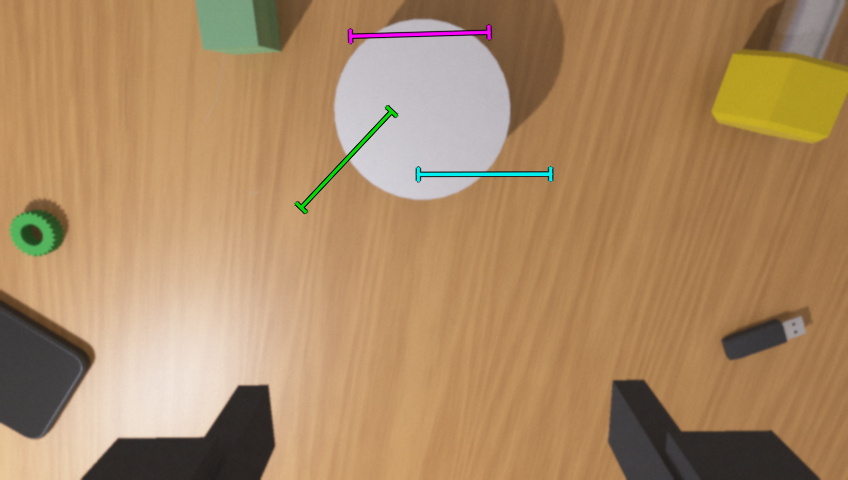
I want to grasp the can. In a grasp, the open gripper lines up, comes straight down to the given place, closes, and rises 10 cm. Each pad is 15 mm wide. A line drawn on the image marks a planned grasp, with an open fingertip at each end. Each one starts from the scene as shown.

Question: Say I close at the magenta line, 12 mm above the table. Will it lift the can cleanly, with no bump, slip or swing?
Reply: No

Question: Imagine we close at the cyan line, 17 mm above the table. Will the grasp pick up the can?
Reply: No
